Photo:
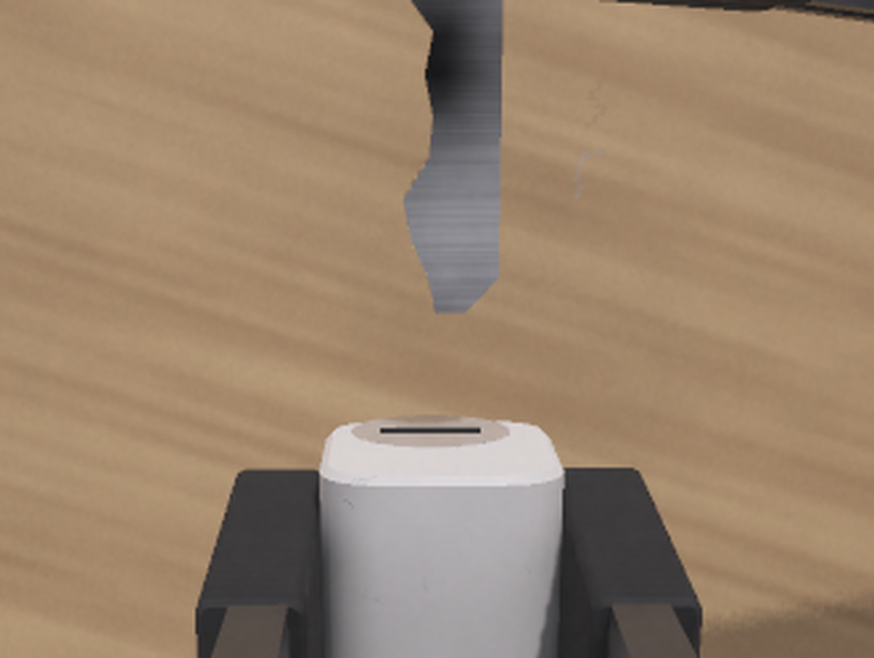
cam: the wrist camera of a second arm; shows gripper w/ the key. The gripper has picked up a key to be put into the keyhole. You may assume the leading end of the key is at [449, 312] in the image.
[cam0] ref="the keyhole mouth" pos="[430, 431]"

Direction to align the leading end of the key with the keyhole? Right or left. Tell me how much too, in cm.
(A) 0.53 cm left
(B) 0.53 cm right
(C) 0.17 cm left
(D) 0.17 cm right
C

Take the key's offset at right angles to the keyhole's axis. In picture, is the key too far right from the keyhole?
Yes

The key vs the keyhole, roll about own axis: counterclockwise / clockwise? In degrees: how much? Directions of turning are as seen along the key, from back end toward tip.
2.3° counterclockwise

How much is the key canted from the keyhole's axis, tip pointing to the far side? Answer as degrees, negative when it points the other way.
0.0
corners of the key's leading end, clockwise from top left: [434, 310], [462, 310], [464, 313], [435, 313]
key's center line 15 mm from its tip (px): [450, 136]
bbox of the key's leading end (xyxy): [434, 310, 464, 313]
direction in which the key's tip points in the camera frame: [0.00, 0.95, 0.32]
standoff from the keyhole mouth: 1.08 cm
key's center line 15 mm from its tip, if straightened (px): [450, 136]
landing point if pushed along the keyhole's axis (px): [448, 431]
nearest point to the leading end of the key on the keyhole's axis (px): [431, 311]
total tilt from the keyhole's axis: 0.0°
